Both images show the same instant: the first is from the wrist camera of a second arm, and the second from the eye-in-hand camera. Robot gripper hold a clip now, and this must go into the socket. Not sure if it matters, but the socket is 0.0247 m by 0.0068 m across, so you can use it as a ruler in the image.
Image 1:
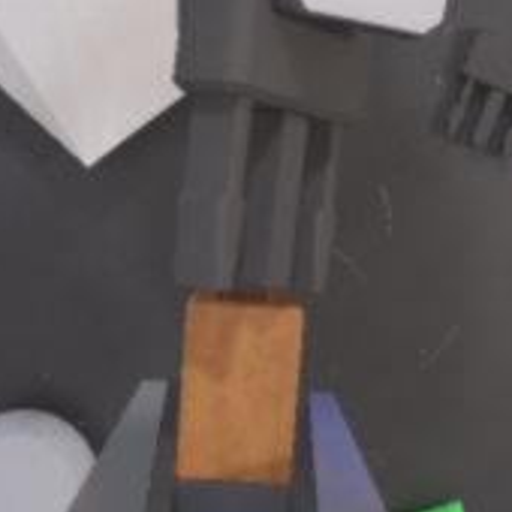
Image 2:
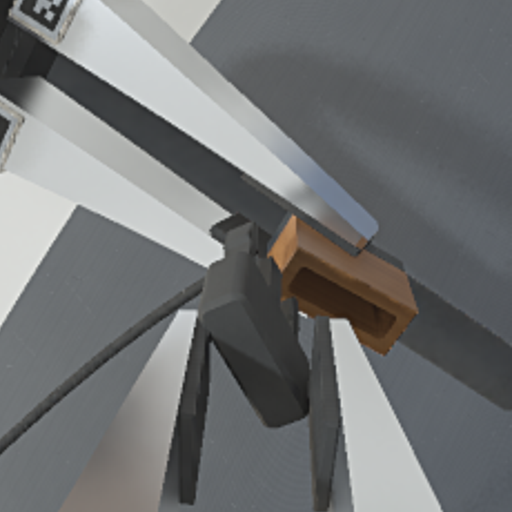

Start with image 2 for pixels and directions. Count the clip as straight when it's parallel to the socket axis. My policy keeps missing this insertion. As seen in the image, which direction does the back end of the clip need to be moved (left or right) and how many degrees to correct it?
Right, 1.6 degrees

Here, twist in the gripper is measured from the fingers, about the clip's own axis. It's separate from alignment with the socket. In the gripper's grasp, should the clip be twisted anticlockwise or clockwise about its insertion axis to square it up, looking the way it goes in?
Clockwise

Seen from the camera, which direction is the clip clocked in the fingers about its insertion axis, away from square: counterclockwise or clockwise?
counterclockwise

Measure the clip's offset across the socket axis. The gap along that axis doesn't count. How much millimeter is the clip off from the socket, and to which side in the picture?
16.1 mm to the left

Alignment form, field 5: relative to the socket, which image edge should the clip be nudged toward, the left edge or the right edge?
Right edge

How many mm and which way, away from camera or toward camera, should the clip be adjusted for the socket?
10.3 mm away from the camera.

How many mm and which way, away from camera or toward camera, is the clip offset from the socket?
10.3 mm toward the camera.

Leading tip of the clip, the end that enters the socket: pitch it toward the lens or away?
Away

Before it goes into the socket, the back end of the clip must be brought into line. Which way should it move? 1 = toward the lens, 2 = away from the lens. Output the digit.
1

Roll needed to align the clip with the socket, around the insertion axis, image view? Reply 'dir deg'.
ccw 34.1
